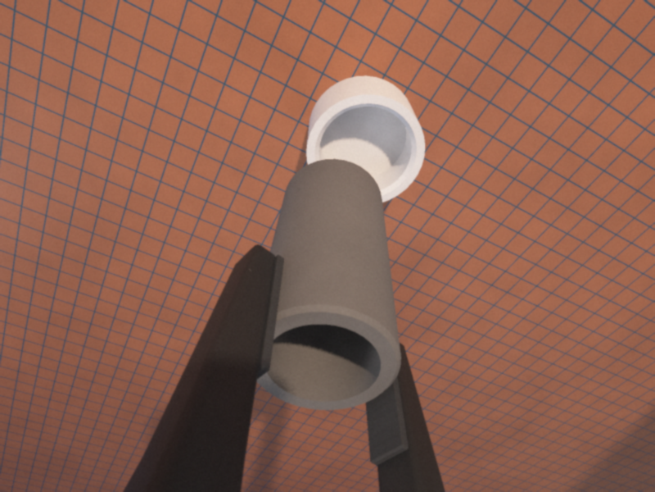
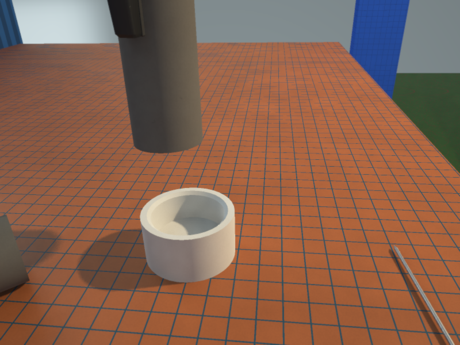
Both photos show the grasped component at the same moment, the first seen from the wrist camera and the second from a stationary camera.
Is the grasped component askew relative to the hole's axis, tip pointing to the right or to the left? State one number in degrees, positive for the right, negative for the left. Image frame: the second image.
0
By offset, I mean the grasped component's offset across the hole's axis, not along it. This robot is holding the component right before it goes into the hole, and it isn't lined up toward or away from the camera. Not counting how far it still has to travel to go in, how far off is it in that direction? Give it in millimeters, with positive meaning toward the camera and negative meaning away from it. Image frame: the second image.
-14.4 mm
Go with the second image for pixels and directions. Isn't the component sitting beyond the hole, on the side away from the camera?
Yes
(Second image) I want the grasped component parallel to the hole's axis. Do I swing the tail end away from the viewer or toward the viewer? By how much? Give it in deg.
Toward, 3 deg
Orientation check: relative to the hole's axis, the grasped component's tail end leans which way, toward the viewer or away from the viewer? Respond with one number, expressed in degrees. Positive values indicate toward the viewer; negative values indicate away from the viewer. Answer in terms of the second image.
-3
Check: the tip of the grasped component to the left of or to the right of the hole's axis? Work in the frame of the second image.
Left
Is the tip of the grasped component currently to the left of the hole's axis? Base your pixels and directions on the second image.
Yes
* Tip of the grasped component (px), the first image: (332, 204)
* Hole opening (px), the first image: (365, 154)
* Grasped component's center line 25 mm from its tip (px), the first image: (330, 240)
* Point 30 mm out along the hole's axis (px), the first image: (370, 184)
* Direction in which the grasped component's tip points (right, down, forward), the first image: [0.04, -0.58, 0.82]
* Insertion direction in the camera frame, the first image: [0.00, -0.58, 0.81]
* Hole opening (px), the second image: (187, 211)
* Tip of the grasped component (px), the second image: (168, 140)
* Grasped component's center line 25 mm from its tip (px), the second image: (164, 96)
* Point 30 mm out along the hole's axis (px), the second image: (183, 165)
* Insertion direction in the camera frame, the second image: [0.02, 0.89, 0.46]
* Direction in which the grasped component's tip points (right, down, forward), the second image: [0.03, 0.90, 0.43]
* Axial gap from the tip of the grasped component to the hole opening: 39.3 mm
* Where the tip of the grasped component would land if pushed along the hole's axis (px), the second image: (174, 199)
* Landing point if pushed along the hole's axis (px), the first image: (332, 162)
